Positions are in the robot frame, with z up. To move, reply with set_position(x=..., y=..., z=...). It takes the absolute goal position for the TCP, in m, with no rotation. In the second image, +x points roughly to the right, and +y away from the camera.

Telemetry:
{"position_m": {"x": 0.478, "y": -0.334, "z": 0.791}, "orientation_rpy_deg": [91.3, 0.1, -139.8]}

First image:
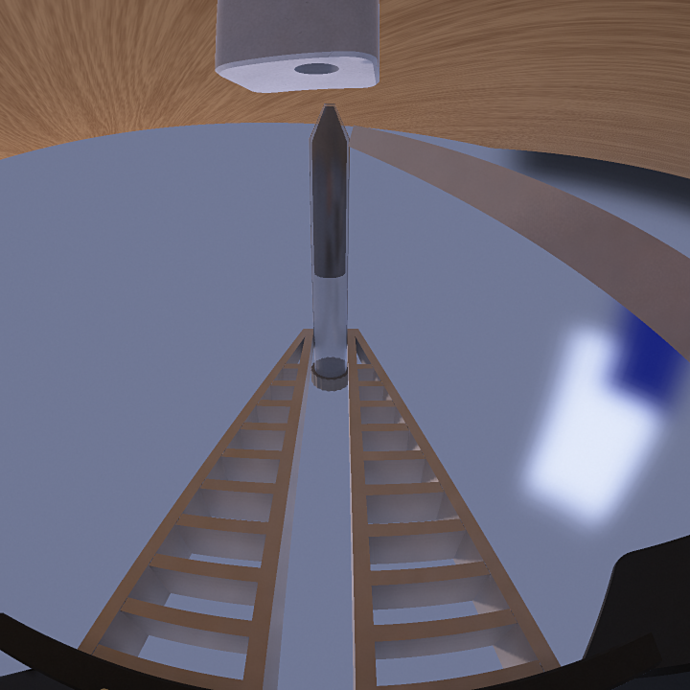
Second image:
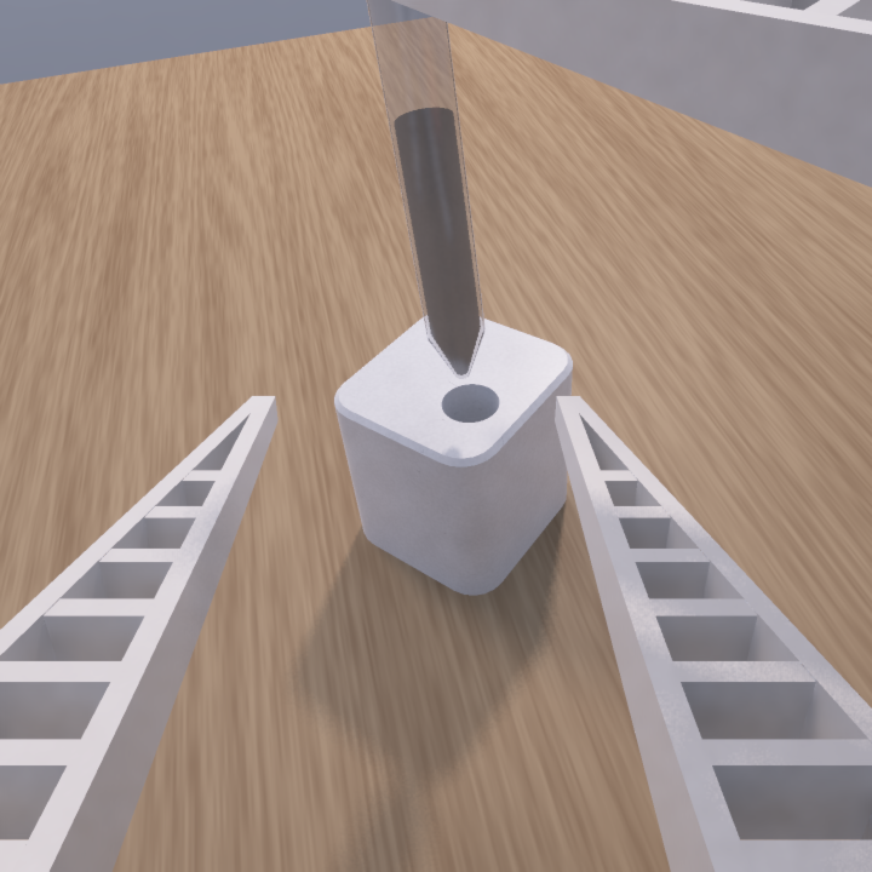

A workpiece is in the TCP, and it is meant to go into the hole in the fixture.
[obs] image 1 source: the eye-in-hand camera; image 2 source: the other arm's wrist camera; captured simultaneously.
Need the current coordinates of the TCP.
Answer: {"x": 0.478, "y": -0.334, "z": 0.791}
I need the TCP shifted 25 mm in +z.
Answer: set_position(x=0.478, y=-0.334, z=0.816)
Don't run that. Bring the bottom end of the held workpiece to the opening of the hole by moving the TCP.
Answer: set_position(x=0.480, y=-0.330, z=0.780)
